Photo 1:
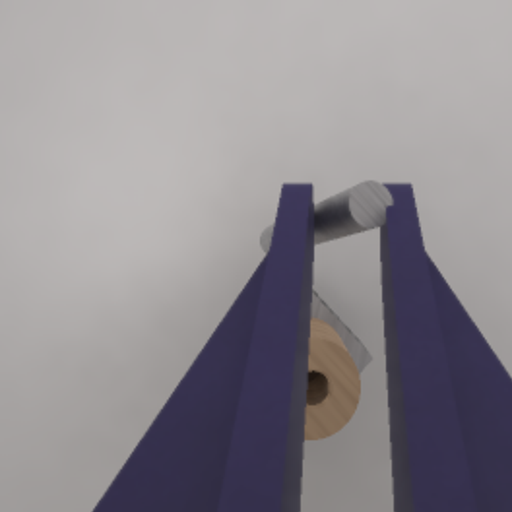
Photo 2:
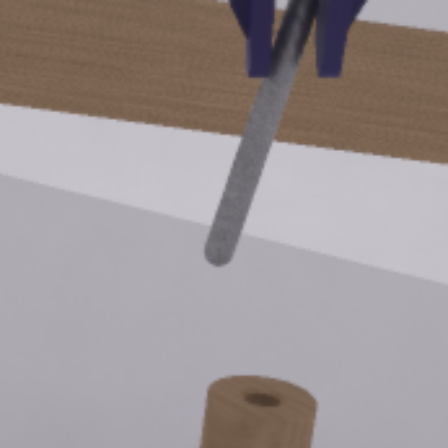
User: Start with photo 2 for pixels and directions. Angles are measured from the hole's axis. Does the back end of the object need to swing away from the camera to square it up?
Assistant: No
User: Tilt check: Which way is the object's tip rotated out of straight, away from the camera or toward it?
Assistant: The tip is rotated 9.1° toward the camera.
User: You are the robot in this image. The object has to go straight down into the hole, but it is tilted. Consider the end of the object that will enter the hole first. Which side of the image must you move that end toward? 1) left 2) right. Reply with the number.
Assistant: 2
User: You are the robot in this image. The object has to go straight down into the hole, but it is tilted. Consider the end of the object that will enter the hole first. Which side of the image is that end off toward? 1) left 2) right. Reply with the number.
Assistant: 1
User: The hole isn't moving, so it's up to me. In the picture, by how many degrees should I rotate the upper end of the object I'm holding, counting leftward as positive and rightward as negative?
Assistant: 10.9°
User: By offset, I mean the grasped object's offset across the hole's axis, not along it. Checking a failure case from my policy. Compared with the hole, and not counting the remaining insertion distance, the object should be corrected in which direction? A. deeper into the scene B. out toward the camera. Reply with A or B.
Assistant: B
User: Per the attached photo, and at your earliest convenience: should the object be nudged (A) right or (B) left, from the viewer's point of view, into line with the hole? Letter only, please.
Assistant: A
